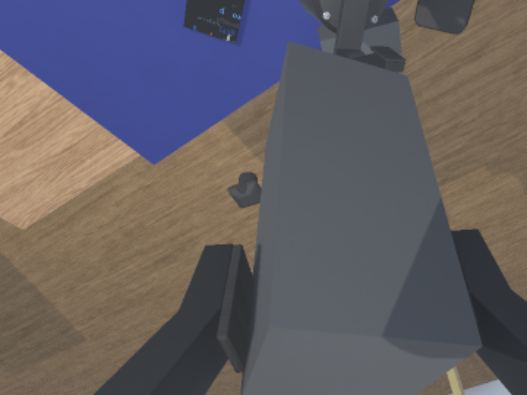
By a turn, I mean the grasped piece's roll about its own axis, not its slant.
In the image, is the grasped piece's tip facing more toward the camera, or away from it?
away
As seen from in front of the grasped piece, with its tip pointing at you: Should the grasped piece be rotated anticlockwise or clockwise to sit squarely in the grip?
clockwise
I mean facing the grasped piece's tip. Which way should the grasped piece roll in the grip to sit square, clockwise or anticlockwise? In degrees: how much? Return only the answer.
19.9° clockwise
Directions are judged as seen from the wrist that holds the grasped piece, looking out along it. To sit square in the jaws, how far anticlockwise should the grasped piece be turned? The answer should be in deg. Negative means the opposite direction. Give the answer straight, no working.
19.9
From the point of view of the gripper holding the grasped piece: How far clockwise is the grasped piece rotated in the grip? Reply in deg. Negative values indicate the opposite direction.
19.9
